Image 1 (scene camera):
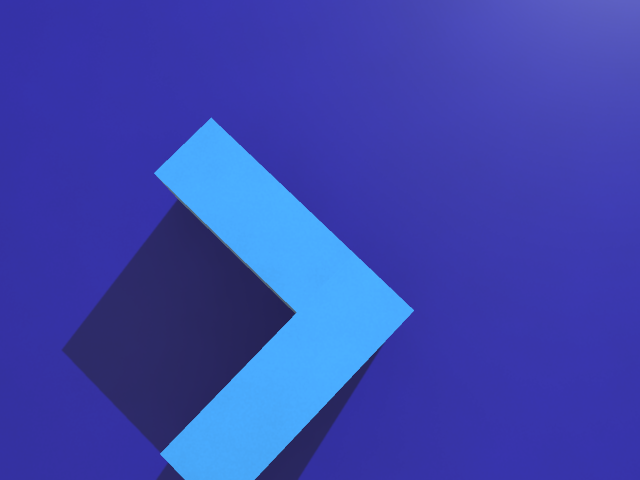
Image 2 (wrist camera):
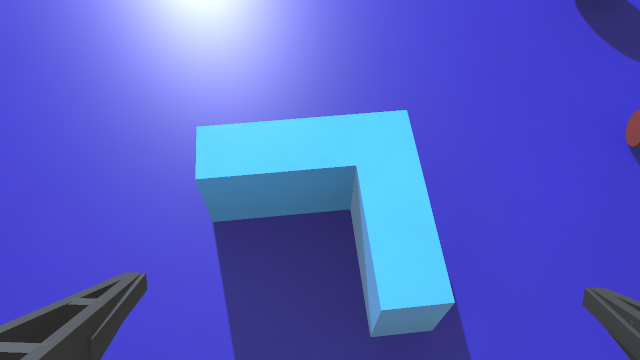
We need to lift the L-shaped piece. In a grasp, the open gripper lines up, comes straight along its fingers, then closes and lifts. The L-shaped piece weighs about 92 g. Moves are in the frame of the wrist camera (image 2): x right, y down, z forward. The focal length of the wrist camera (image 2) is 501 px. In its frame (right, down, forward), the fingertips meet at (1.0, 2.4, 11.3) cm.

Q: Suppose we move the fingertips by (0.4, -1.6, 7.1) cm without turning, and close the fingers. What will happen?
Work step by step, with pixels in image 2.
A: Open fingertips: (224, 199) and (491, 208)
Their height above the table: 2.2 cm
Way in: clear.
The fingers overlap it by 1.9 cm from their tips.
Width at the pads: 2.2 cm
Once gripped, the pads press on it head-on.
Weight: about 92 g
Center of mass: (339, 198)
The pads can hold that.
Answer: It's held firmly, and lifts cleanly.
